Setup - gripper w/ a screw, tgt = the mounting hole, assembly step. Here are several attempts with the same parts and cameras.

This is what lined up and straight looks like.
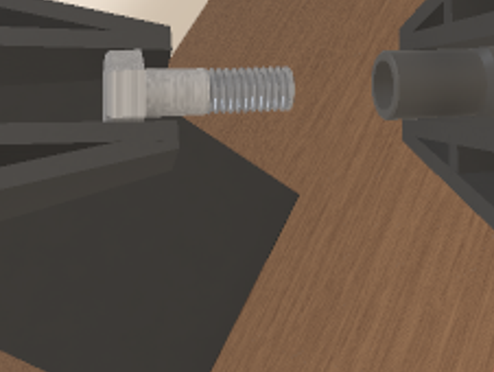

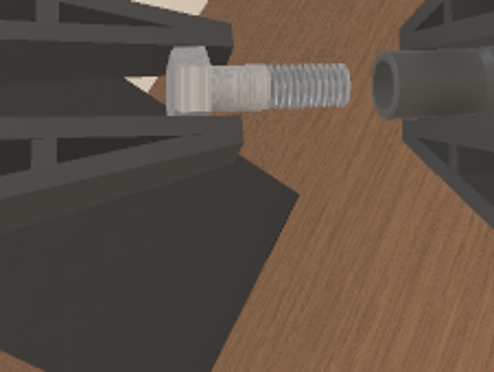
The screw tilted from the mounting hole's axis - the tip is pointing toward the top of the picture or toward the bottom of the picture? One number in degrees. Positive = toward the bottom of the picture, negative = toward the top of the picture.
0
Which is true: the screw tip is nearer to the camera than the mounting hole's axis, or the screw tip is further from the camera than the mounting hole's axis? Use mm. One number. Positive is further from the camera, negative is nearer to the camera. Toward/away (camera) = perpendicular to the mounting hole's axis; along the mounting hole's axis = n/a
-0.6

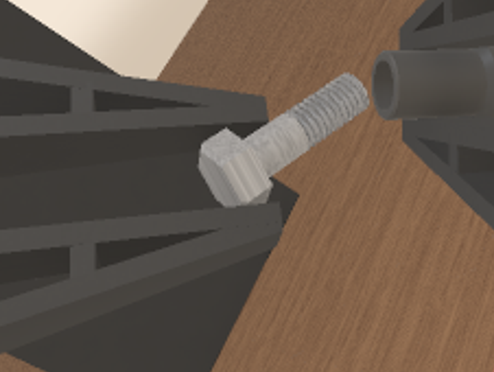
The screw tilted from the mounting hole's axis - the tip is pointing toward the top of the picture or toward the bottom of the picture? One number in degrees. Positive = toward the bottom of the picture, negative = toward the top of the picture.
-28
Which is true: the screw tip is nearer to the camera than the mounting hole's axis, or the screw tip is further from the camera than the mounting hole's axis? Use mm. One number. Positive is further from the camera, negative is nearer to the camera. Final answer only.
1.6
